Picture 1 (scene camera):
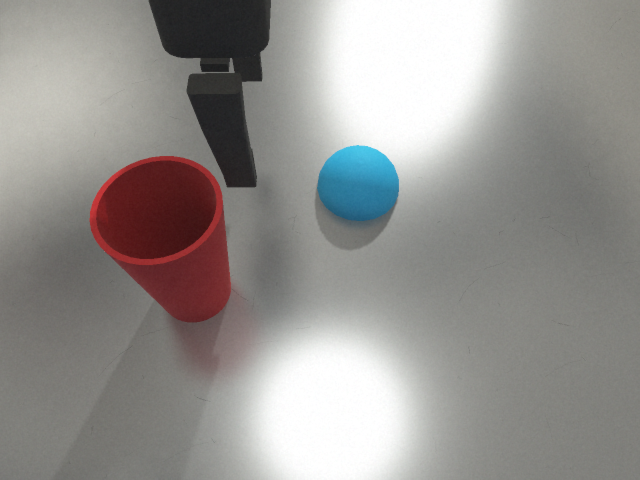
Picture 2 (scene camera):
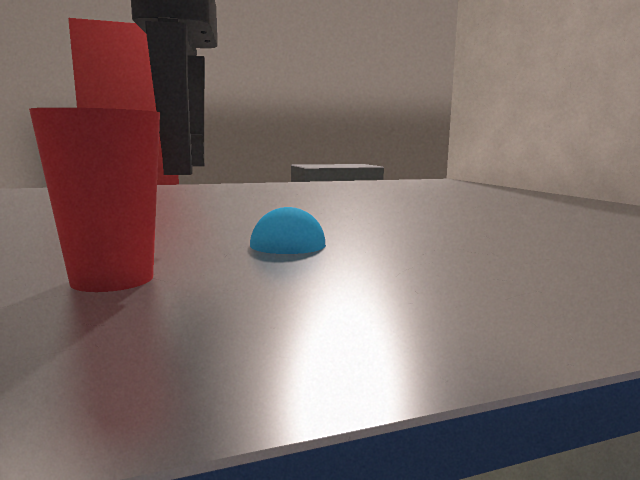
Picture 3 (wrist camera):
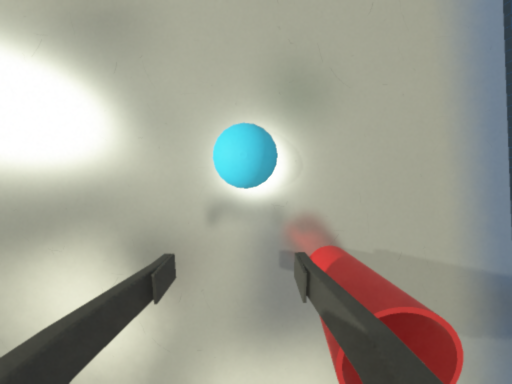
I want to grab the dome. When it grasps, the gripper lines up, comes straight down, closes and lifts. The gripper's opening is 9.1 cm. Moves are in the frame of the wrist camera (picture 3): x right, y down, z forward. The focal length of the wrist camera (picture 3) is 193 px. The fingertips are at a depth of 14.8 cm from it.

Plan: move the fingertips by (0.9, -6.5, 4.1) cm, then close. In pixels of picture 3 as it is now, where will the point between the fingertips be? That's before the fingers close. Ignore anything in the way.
(248, 182)

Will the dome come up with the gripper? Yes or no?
No
